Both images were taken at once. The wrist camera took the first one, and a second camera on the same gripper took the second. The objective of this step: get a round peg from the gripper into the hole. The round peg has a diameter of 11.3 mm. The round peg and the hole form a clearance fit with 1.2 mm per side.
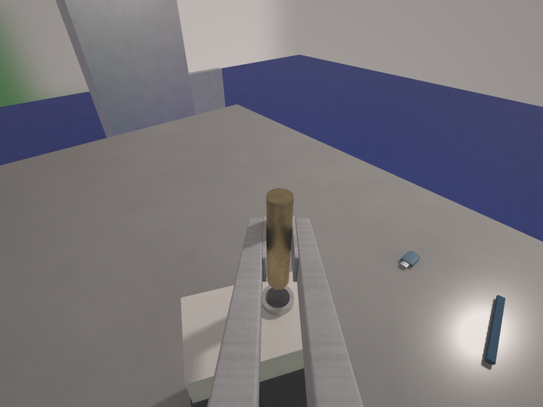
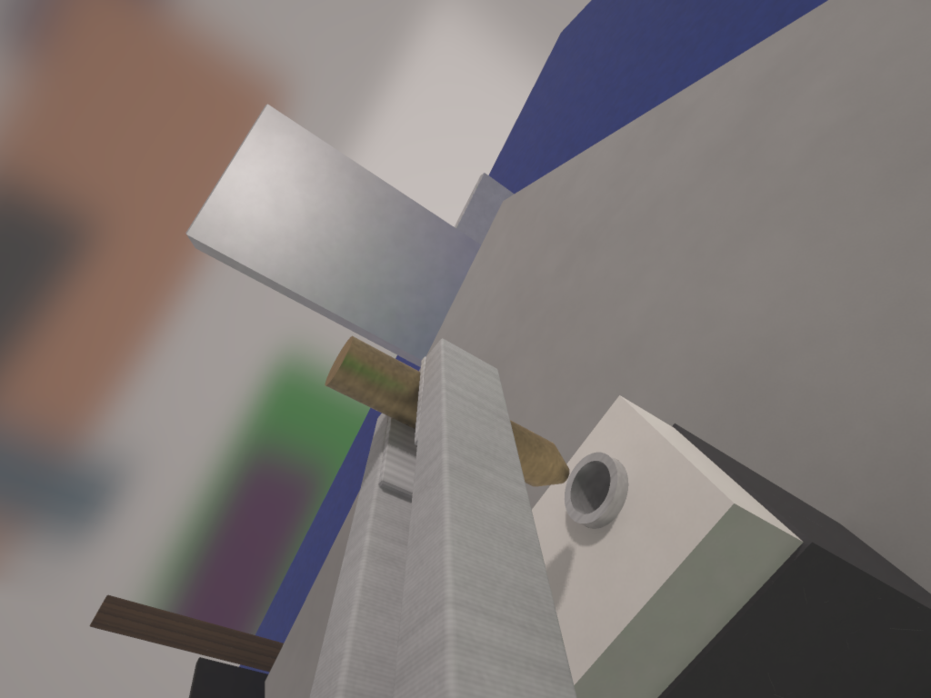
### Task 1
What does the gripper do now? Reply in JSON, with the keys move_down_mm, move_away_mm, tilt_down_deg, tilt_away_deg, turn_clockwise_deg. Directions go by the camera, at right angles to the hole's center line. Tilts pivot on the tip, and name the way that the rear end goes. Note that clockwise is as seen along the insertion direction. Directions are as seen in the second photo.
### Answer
{"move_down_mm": -0.3, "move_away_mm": 0.4, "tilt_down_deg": 0, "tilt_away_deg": 0, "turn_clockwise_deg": 0}
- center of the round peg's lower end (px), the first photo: x=277, y=287
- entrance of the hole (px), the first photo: x=277, y=296
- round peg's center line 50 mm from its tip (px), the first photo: x=279, y=214
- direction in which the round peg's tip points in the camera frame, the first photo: [0.00, 0.80, 0.60]
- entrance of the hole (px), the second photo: x=589, y=486
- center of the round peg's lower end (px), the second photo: x=563, y=474
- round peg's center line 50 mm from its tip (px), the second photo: x=380, y=381
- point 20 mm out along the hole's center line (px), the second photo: x=526, y=455
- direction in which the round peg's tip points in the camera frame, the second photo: [0.82, 0.47, 0.33]
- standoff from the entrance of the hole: 8.9 mm
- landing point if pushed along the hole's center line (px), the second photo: x=590, y=488
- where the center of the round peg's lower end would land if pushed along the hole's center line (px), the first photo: x=277, y=297
